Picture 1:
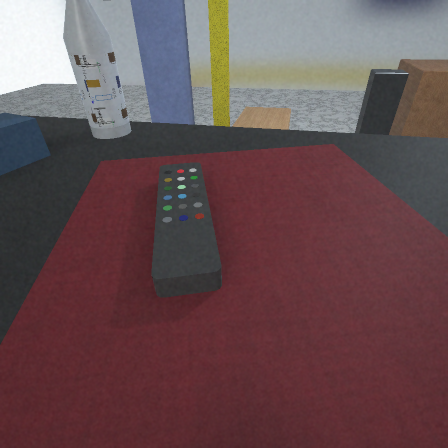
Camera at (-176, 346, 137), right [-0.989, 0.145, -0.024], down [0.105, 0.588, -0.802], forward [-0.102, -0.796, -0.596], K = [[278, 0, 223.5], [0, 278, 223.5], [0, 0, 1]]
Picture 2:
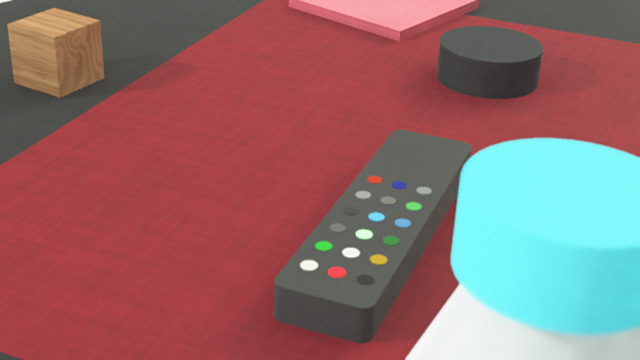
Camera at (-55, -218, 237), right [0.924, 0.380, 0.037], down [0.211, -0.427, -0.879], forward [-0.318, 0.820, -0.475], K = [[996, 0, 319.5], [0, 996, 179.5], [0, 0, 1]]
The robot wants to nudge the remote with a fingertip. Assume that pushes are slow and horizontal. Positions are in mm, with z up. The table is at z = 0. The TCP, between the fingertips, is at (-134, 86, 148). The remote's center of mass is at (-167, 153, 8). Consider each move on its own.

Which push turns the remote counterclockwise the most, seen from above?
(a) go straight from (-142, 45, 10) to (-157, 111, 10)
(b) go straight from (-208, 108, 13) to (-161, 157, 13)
(b)

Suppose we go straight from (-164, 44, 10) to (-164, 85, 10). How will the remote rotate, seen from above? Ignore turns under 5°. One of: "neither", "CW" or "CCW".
neither

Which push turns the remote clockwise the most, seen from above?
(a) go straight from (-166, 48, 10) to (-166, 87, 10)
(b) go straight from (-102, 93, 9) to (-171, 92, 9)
(b)

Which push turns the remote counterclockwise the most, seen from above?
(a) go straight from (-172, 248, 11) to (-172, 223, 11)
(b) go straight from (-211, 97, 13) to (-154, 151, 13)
(b)

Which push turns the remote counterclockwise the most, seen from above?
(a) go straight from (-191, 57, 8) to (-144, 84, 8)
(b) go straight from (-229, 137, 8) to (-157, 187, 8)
(a)

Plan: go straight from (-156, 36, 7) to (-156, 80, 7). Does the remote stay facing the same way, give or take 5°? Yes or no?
Yes
